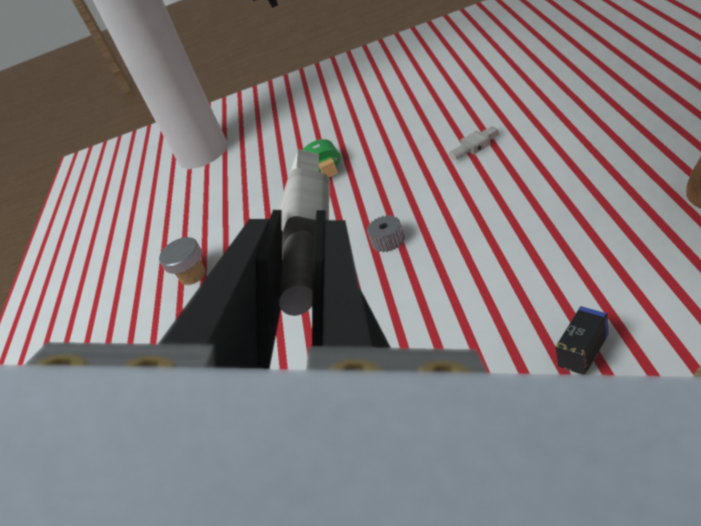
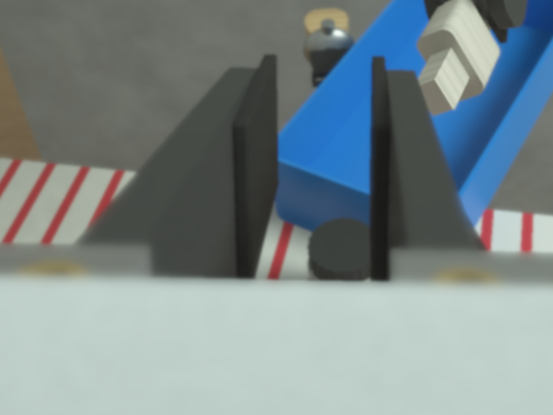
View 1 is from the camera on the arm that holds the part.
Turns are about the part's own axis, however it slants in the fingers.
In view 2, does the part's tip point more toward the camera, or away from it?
toward
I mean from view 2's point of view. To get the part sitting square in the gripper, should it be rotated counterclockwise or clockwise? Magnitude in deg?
clockwise, 16°
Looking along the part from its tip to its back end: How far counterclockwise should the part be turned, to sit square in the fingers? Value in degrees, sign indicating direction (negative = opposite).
-16
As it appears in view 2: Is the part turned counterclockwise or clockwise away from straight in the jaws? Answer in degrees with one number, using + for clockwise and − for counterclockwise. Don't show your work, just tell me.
-16
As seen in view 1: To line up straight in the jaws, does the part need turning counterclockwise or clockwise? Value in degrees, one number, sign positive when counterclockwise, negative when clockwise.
16
